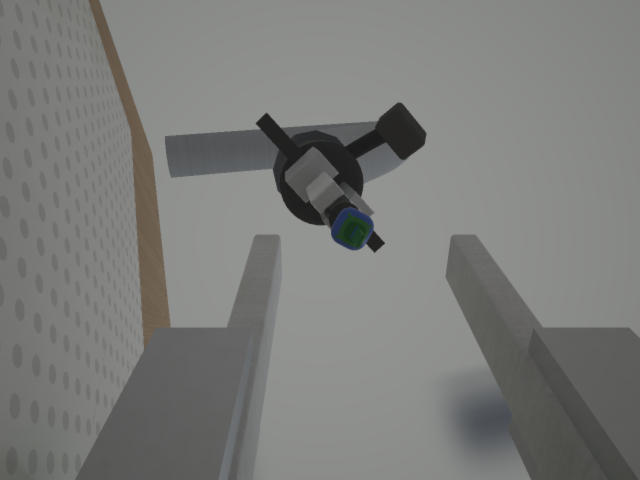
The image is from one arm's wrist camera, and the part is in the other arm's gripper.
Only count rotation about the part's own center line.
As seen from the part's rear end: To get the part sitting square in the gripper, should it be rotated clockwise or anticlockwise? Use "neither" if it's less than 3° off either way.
Anticlockwise
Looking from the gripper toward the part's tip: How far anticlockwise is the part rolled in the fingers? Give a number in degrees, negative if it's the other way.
-19
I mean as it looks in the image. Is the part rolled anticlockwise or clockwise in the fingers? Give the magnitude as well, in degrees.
Anticlockwise, 19°
